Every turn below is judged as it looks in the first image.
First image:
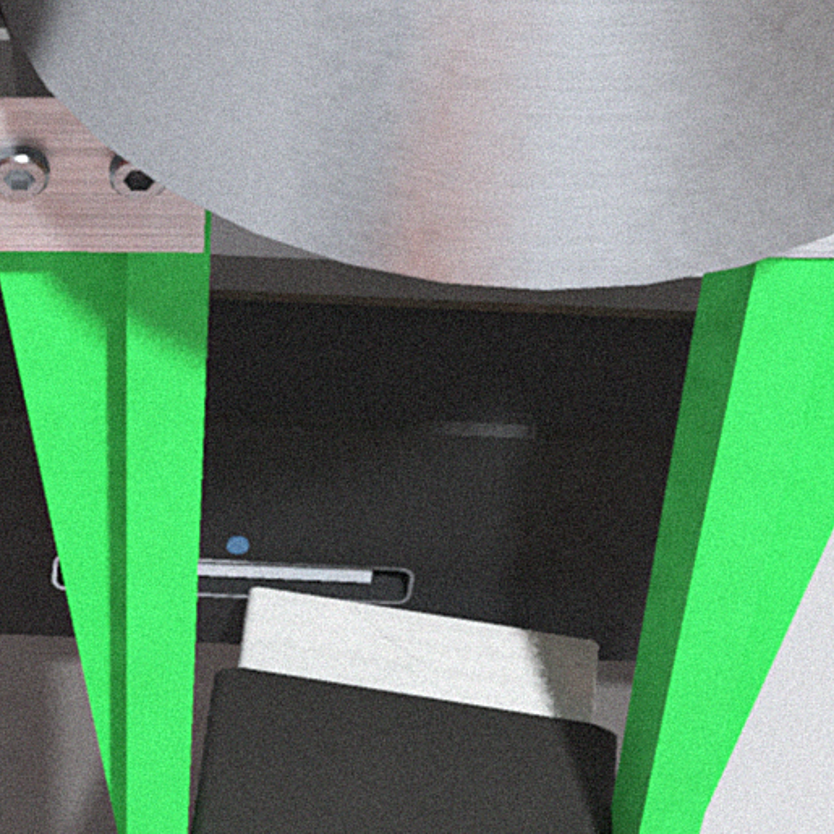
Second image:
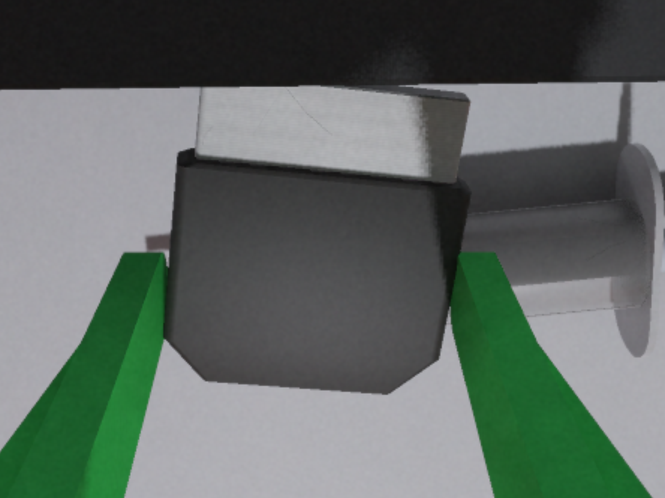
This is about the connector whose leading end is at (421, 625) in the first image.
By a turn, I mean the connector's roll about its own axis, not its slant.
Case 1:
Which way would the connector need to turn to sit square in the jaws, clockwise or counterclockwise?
Counterclockwise

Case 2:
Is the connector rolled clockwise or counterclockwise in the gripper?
Clockwise
